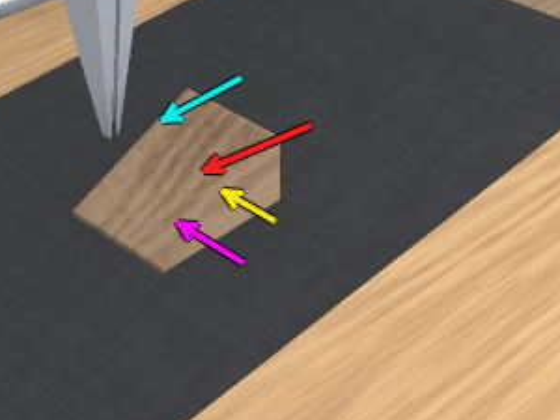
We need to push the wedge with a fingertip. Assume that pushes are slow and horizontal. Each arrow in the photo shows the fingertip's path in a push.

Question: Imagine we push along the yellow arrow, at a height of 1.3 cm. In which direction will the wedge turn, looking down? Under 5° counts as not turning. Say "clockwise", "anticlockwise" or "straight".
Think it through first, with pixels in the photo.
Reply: The push goes from (273, 220) to (224, 192).
In the photo, it goes mostly left.
The center of mass is at (192, 177).
The push's line passes through the center of mass.
Pushing left, through the center of mass, slides it with almost no turn.
Answer: straight
